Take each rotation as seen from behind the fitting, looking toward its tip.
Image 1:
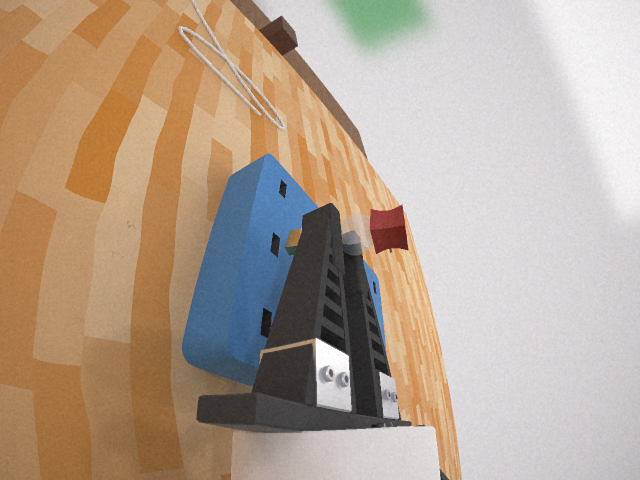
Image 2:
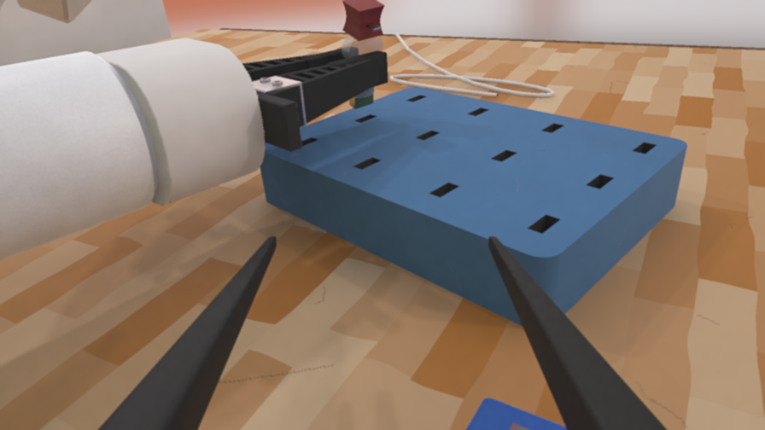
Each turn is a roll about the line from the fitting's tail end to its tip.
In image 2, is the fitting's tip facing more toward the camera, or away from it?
Away

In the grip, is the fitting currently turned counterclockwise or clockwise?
Clockwise

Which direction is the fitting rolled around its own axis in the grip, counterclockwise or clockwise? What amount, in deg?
Clockwise, 10°

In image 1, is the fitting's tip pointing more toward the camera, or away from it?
Away
